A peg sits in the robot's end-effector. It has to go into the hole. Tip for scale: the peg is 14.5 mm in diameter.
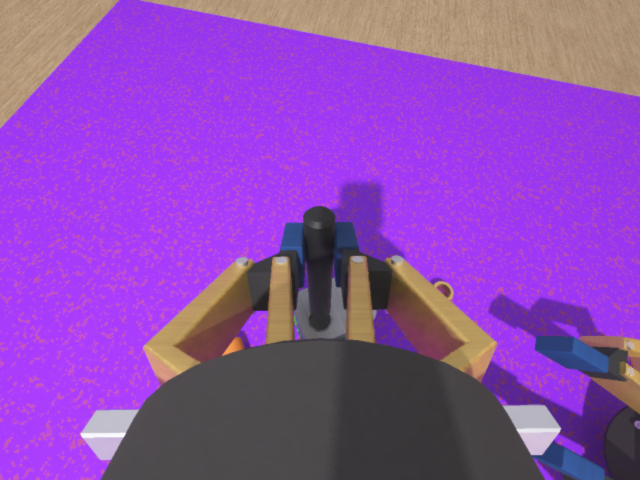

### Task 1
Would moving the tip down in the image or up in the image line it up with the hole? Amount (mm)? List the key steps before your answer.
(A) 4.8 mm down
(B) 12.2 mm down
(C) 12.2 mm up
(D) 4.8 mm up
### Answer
Tip at (320, 310), hole at (320, 318)
Gap along the axis ≈ 3.6 mm
Pushed straight in, it lands at (319, 311)
Its miss has a component of 7.0 px up in the image
Scale that way ≈ 1.46 px/mm
Offset = 7.0 / 1.46 = 4.8 mm
=> A

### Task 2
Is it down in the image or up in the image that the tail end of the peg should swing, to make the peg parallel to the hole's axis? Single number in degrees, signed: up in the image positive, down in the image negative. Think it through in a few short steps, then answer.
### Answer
Tip at (320, 310)
50 mm back along its center line: (319, 269)
If it were straight, that would be at (326, 293)
The difference has a component of 24.9 px up in the image
At about 1.78 px/mm, that's 24.9 / 1.78 = 14.0 mm
Its tail end leans asin(14.0 / 50) = 16° that way, so its tip points down in the image
=> -16
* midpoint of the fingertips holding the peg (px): (319, 241)
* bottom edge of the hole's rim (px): (320, 330)
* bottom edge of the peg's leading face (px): (320, 317)
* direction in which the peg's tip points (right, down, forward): [0.00, 0.65, 0.76]
